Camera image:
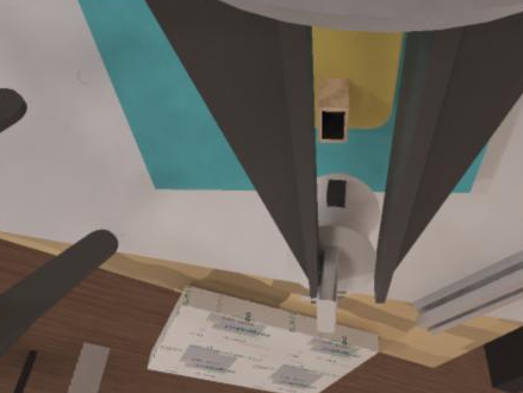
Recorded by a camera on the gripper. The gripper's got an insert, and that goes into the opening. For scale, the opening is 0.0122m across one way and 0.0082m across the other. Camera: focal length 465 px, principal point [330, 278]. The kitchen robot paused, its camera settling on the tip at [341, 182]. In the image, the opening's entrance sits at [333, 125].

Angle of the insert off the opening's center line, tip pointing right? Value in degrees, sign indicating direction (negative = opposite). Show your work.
Tip at [341, 182]
50 mm back along its center line: [326, 309]
If it were straight, that would be at [344, 318]
The difference has a component of 16.9 px left
At about 3.85 px/mm, that's 16.9 / 3.85 = 4.4 mm
Its tail end leans asin(4.4 / 50) = 5° that way, so its tip points right
Answer: +5
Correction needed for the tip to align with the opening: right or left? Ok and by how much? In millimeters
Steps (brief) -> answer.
Tip at [341, 182], opening at [333, 125]
Gap along the axis ≈ 27.7 mm
Pushed straight in, it lands at [340, 127]
Its miss has a component of 7.0 px right
Scale that way ≈ 2.81 px/mm
Offset = 7.0 / 2.81 = 2.5 mm
Answer: Left, 2.5 mm
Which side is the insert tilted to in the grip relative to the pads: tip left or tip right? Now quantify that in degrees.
Right, 5°
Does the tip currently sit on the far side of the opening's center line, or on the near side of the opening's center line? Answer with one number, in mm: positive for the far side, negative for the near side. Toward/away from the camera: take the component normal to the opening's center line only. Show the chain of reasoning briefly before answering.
Tip at [341, 182], opening at [333, 125]
Gap along the axis ≈ 27.7 mm
Pushed straight in, it lands at [340, 127]
Its miss has a component of 1.4 px to the far side
Scale that way ≈ 2.33 px/mm
Offset = 1.4 / 2.33 = 0.6 mm
Answer: +0.6
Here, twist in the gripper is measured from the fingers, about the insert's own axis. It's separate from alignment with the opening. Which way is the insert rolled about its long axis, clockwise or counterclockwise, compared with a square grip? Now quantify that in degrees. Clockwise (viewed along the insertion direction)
0°
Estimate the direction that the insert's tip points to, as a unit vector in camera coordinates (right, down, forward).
[0.09, -0.78, 0.62]
